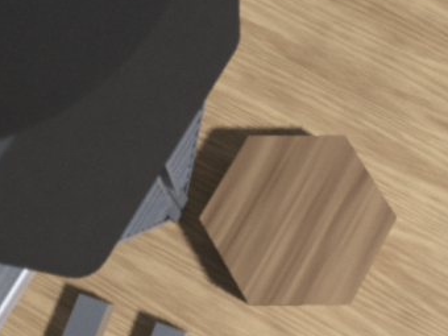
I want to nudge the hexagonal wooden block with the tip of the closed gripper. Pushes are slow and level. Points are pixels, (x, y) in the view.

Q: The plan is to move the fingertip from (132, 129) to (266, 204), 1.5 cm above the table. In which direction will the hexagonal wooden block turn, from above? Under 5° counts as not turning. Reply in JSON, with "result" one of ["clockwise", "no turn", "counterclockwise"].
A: {"result": "no turn"}

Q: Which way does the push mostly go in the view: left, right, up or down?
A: right
